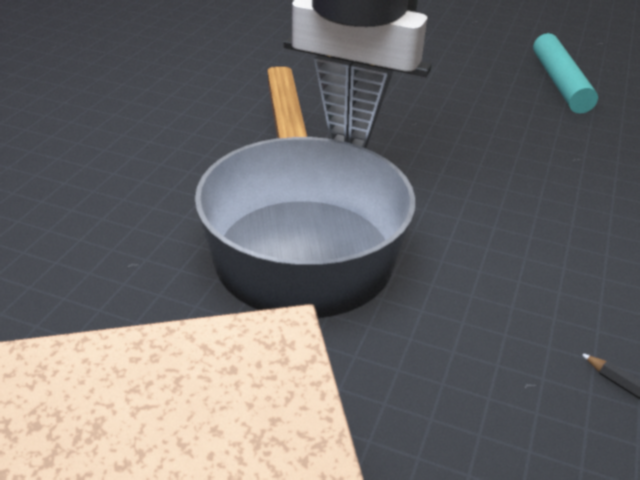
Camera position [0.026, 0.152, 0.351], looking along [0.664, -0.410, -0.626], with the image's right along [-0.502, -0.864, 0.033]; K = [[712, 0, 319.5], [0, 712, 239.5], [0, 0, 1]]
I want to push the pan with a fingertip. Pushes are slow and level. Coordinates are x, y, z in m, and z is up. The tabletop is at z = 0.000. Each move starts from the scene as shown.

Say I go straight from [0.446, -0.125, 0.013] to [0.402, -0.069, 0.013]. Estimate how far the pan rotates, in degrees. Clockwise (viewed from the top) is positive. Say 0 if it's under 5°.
0

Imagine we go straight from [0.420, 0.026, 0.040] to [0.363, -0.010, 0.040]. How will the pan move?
It slides, and turns counterclockwise by about 30° (seen from above).
